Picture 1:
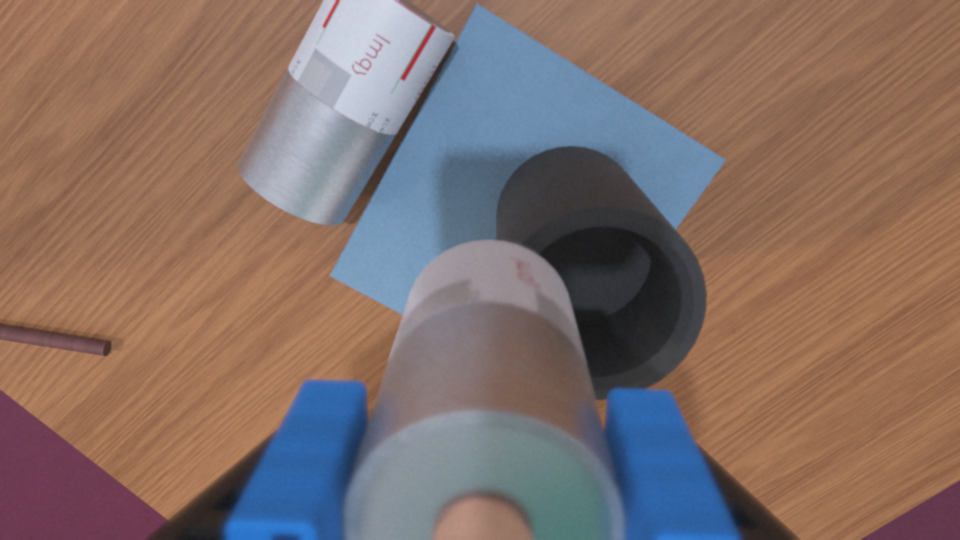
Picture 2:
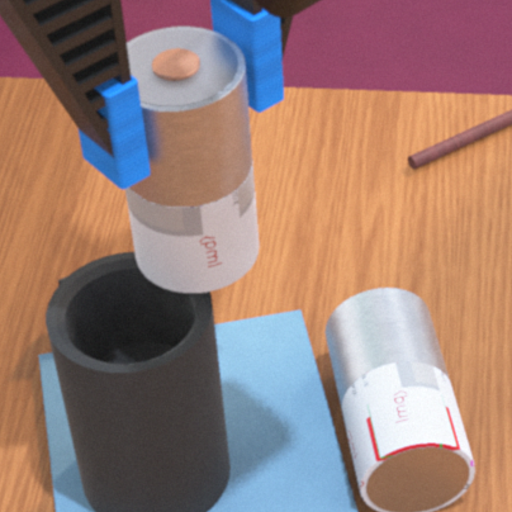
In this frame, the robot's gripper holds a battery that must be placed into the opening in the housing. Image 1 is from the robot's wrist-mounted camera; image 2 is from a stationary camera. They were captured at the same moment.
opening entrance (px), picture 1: [600, 308]
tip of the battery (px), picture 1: [488, 317]
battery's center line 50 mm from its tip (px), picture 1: [484, 475]
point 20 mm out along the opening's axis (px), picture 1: [616, 352]
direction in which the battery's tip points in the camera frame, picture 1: [0.02, -0.35, 0.94]
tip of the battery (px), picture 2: [197, 249]
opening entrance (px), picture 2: [129, 309]
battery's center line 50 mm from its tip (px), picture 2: [180, 102]
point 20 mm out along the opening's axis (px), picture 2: [120, 255]
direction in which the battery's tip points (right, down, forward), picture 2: [0.04, 0.71, 0.70]
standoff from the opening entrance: 6.8 mm
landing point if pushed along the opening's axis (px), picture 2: [199, 267]
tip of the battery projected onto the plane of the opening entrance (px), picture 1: [489, 304]

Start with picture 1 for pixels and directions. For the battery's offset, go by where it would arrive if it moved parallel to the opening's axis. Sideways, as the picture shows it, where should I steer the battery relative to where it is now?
Further right

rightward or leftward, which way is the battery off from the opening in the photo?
leftward

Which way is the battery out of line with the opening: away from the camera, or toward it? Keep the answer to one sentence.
It is out of line toward the camera.

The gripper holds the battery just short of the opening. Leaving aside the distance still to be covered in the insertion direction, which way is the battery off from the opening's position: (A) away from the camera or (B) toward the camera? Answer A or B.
B
